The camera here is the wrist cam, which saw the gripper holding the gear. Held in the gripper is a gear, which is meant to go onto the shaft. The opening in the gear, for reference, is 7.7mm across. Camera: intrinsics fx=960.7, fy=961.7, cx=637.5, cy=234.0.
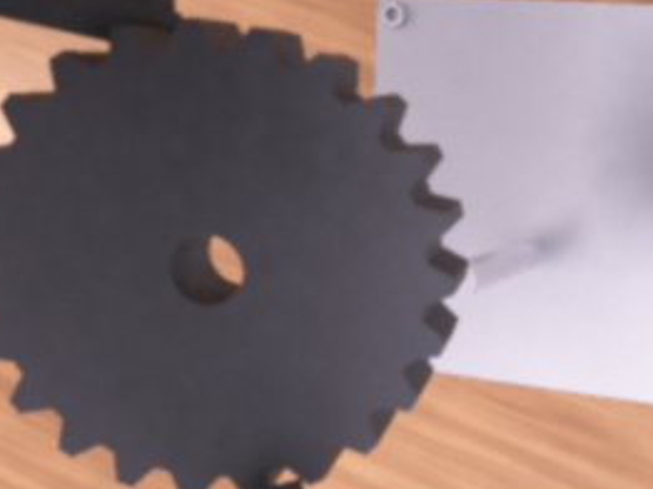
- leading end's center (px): (242, 251)
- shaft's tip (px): (459, 280)
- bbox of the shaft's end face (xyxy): [442, 263, 475, 298]
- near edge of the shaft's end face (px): (474, 276)
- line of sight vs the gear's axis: 23 degrees
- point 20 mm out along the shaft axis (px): (413, 298)
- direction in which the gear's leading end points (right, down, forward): [-0.04, -0.17, 0.98]
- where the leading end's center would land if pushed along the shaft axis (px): (504, 197)

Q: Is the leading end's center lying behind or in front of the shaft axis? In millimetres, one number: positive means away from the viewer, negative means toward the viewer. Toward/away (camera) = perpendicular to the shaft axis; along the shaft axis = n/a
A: -14.9

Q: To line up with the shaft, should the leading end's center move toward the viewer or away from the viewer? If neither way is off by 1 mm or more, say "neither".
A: away

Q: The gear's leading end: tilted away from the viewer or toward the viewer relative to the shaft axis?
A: away

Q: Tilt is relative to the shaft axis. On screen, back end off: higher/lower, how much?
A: Lower, 8°

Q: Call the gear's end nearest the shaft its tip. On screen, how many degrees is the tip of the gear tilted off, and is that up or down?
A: 8°, up
